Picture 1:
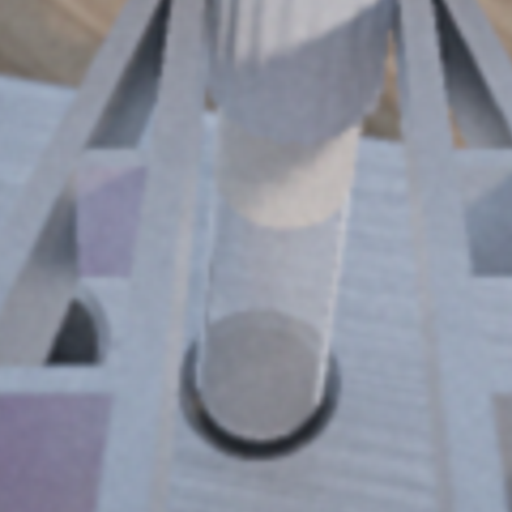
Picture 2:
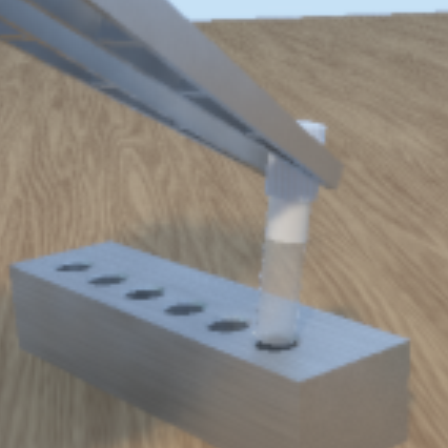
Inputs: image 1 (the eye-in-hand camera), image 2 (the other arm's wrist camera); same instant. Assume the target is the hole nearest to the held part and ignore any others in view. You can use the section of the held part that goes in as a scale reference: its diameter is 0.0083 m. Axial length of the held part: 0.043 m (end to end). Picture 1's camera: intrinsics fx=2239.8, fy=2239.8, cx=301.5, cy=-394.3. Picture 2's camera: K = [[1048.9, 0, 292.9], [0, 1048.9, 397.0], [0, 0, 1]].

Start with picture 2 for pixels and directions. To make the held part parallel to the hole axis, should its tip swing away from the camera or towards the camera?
away
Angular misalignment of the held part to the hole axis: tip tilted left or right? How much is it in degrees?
8° left
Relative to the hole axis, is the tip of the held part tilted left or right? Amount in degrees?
8° left
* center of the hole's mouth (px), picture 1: [259, 383]
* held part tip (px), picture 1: [258, 388]
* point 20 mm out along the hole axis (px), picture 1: [254, 214]
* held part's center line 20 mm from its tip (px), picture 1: [281, 185]
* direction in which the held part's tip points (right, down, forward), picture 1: [-0.08, 0.81, 0.58]
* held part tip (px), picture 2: [274, 339]
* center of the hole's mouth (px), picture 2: [276, 341]
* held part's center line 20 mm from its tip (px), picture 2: [285, 244]
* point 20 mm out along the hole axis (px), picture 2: [273, 247]
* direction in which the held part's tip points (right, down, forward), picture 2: [-0.12, 0.93, 0.35]
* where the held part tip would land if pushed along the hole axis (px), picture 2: [274, 342]
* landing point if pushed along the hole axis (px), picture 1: [259, 393]
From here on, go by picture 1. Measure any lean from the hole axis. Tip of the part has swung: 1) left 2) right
1
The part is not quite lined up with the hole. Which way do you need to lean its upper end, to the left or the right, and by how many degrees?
To the left, 5°
